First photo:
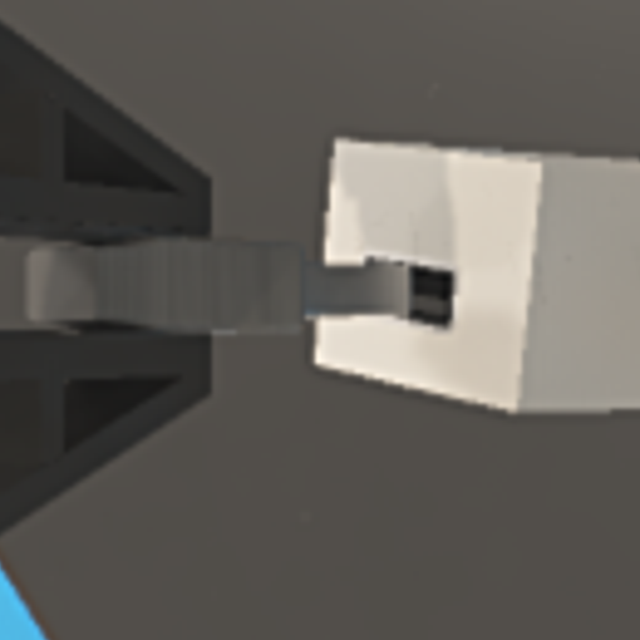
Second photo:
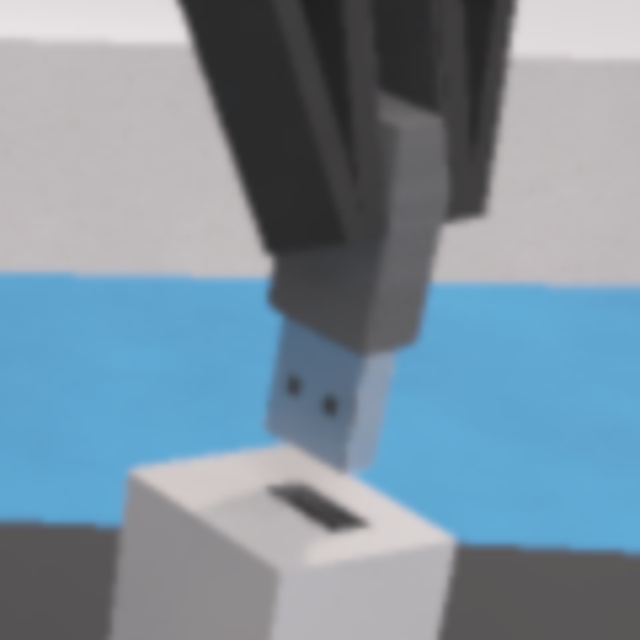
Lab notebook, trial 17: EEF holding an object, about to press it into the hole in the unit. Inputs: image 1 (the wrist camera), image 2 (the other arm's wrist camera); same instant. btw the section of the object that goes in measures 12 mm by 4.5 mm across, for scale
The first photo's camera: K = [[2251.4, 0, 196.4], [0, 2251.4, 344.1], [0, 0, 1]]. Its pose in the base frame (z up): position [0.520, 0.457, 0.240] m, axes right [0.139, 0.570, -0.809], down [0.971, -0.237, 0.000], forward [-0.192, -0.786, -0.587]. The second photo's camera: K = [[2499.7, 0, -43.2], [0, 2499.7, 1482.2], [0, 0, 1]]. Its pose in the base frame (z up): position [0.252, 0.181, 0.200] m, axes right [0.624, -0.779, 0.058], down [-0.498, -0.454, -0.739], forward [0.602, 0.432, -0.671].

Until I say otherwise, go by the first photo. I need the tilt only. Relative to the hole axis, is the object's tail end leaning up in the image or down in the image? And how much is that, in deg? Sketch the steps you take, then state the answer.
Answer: Leading end at [369, 292]
30 mm back along its center line: [78, 284]
If it were straight, that would be at [88, 287]
The difference has a component of 2.4 px up in the image
At about 12.24 px/mm, that's 2.4 / 12.24 = 0.2 mm
Its tail end leans asin(0.2 / 30) = 0° that way
=> 0°
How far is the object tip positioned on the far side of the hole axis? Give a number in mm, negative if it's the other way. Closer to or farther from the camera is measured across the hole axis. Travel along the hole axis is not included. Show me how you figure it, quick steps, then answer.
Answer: The first photo: leading end at [369, 292], hole at [407, 291]
The second photo: leading end at [317, 449], hole at [316, 506]
Let g be the gap along the axis, d the offset away from the first photo's camera, and s the offset downward in the first photo
s ≈ 0.1 mm
In the first photo it looks 3.3 mm out along the axis: 0.75 g + 0.66 d = 3.3
In the second photo it looks 5.4 mm out along the axis: 0.94 g - 0.24 d + 0.25 s = 5.4
Solving: g = 5.4 mm, d = -1.2 mm
=> -1.2
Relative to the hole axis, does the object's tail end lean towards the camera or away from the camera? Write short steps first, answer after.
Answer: If it were straight, the object would be seen about 50° from end-on
It's seen about 53° from end-on
Its tail end leans 53 - 50 = 3° away from the camera, so its leading end points towards the camera
=> away
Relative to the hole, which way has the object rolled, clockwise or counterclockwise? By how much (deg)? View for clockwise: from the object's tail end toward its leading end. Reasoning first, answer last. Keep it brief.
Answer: Across its leading end, its midline runs from [369, 317] to [370, 266]
Matched to the hole, that would run from [367, 317] to [372, 267]
So it's rolled about 8° counterclockwise
=> 8° counterclockwise
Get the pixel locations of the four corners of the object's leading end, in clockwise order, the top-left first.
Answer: [330, 268], [412, 264], [411, 316], [329, 318]
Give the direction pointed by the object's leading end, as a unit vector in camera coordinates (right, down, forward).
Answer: [0.84, 0.01, 0.54]
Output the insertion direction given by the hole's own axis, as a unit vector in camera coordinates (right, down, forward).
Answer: [0.81, 0.00, 0.59]
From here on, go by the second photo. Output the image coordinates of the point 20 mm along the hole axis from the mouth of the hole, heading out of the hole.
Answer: [348, 299]
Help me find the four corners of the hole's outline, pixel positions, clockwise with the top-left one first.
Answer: [260, 488], [301, 481], [374, 526], [332, 533]
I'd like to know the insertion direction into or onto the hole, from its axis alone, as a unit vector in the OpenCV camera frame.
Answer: [-0.06, 0.74, 0.67]
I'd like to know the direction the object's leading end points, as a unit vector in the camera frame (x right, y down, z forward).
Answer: [-0.08, 0.71, 0.70]
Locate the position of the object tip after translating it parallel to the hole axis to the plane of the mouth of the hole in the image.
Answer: [309, 502]
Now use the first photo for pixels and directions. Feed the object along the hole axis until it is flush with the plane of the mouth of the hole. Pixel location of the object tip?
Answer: [415, 292]
